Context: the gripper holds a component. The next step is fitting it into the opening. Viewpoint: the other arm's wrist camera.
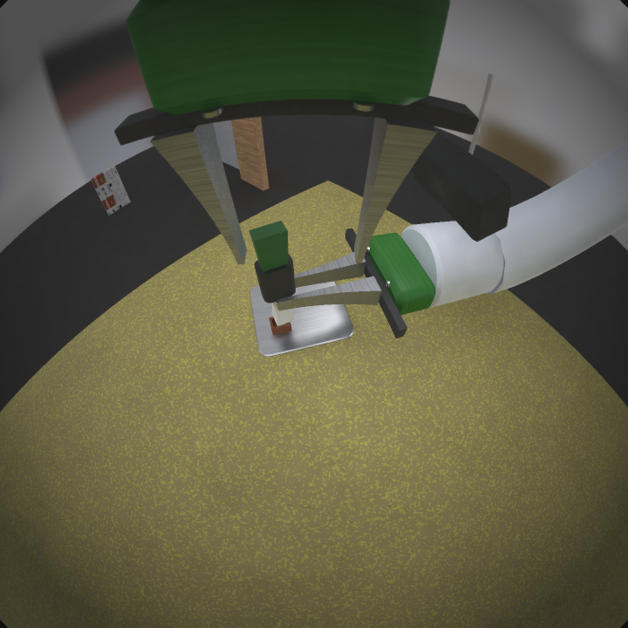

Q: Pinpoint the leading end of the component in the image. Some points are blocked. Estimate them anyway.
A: [283, 320]
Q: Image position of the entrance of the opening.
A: [279, 321]
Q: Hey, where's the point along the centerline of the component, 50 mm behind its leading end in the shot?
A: [275, 274]
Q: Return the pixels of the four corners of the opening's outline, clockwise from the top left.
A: [271, 318], [286, 315], [288, 323], [273, 327]
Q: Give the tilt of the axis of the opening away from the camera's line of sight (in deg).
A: 33.9°
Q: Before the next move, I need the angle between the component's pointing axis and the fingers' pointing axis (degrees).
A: 90.0°
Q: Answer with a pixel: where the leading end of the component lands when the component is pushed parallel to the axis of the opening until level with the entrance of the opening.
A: [284, 326]
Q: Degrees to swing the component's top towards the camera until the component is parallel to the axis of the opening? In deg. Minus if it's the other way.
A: +0.3
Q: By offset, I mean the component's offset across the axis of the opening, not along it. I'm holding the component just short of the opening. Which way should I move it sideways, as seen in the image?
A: Left.
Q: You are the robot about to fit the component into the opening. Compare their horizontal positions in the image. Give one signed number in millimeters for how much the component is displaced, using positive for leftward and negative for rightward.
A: -3.0 mm
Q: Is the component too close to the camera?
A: Yes.
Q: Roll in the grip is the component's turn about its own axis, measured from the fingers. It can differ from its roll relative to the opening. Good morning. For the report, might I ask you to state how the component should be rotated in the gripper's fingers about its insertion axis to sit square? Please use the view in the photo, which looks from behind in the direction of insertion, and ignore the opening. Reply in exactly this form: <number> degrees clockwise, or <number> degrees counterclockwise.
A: 9.9 degrees clockwise
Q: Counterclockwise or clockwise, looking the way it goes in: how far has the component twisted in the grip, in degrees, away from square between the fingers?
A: counterclockwise, 9.9 degrees
